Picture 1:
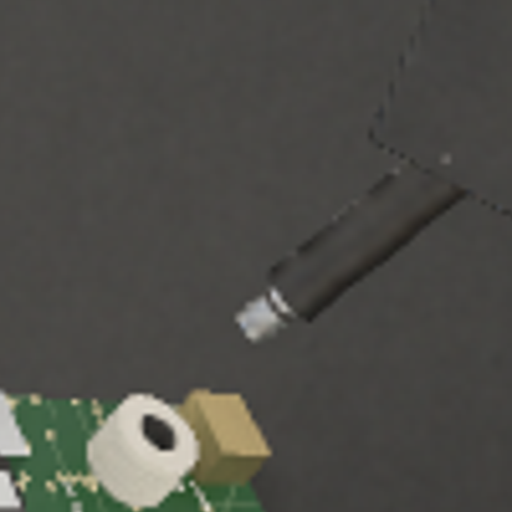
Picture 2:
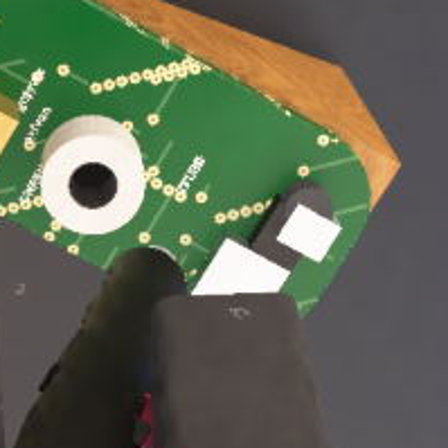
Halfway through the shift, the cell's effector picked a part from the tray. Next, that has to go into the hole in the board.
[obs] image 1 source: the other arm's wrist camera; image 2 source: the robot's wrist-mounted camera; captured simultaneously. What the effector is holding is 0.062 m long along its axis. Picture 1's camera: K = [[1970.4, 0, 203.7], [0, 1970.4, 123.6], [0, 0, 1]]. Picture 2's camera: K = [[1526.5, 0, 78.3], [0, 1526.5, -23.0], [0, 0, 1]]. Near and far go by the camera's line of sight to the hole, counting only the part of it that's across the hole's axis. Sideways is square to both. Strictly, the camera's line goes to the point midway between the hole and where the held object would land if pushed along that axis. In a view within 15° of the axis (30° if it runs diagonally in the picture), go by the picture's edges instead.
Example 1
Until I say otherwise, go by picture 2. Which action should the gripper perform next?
Swing the part's back end 10.0 deg right and 9.0 deg farther from the camera, pivoting on its tip. Shift the part 5.4 mm left. Then push it straight in.

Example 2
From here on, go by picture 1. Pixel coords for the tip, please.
(250, 327)

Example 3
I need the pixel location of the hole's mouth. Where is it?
(158, 432)

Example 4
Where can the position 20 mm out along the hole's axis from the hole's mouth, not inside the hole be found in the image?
(250, 330)

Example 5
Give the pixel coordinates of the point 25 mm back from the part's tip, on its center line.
(412, 196)

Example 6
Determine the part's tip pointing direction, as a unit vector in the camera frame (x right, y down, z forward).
[-0.72, 0.62, 0.31]

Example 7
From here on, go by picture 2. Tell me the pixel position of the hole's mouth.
(93, 185)

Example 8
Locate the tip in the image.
(154, 267)

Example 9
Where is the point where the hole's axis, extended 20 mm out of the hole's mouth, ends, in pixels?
(98, 256)

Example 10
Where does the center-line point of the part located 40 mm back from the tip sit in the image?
(85, 420)

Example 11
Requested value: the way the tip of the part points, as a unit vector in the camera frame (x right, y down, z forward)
[0.17, -0.09, 0.98]

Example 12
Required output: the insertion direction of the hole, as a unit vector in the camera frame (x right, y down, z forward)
[-0.02, -0.22, 0.97]

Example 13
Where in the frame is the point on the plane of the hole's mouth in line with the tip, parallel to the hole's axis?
(140, 182)

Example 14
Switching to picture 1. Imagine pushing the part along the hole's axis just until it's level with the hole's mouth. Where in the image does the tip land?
(140, 451)

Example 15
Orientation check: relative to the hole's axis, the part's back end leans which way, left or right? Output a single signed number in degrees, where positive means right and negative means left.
8.6

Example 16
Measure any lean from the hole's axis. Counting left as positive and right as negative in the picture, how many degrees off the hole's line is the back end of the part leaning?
-8.6°
